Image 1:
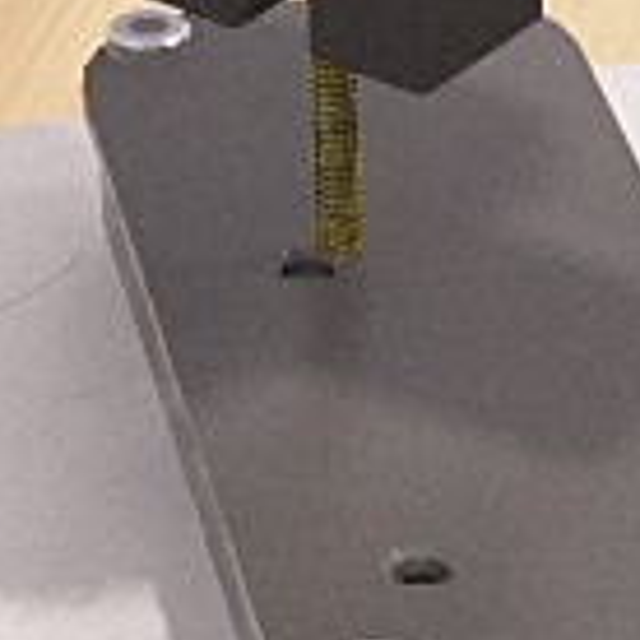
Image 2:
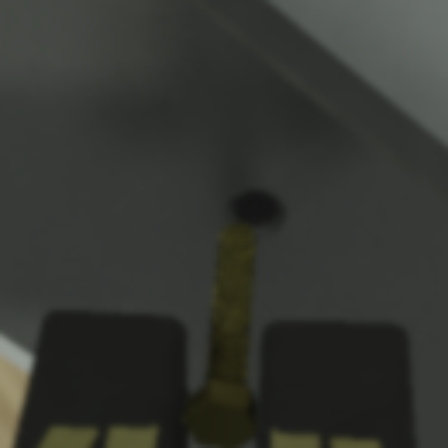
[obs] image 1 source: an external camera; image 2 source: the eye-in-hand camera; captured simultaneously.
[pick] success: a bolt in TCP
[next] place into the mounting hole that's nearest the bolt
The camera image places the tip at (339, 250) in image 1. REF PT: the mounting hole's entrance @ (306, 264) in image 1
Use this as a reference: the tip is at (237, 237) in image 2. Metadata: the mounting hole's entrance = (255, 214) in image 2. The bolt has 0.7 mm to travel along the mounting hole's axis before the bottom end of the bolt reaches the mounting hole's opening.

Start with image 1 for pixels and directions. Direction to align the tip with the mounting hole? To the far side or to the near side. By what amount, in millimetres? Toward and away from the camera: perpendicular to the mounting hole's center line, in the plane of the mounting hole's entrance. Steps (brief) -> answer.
Image 1: tip at (339, 250), mounting hole at (306, 264)
Image 2: tip at (237, 237), mounting hole at (255, 214)
Let g be the gap along the axis, d the offset away from image 1's camera, and s the offset to the right in image 1
s ≈ 2.2 mm
In image 1 it looks 0.9 mm out along the axis: 0.88 g + 0.47 d = 0.9
In image 2 it looks -1.3 mm across the axis (right is positive): 0.62 d - 0.78 s = -1.3
Solving: g = 0.7 mm, d = 0.7 mm
=> 0.7 mm to the near side

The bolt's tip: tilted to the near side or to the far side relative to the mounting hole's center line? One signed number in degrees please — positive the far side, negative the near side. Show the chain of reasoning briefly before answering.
If it were straight, the bolt would be seen about 62° from end-on
It's seen about 59° from end-on
Its back end leans 62 - 59 = 3° to the near side, so its tip points to the far side
=> +3

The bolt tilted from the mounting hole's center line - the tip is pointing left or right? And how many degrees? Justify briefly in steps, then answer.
Tip at (339, 250)
10 mm back along its center line: (335, 117)
If it were straight, that would be at (336, 113)
The difference has a component of 0.9 px left
At about 15.64 px/mm, that's 0.9 / 15.64 = 0.1 mm
Its back end leans asin(0.1 / 10) = 1° that way, so its tip points right
=> 1° right

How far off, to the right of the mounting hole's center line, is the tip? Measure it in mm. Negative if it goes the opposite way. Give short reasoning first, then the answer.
Tip at (339, 250), mounting hole at (306, 264)
Gap along the axis ≈ 0.7 mm
Pushed straight in, it lands at (340, 259)
Its miss has a component of 33.5 px right
Scale that way ≈ 15.47 px/mm
Offset = 33.5 / 15.47 = 2.2 mm
=> +2.2

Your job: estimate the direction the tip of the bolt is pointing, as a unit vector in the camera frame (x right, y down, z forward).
[0.10, 0.89, 0.45]

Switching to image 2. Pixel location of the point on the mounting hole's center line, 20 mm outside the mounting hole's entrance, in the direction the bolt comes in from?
(253, 389)

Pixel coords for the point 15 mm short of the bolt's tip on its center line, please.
(227, 357)

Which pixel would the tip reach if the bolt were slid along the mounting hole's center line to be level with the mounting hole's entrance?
(238, 232)
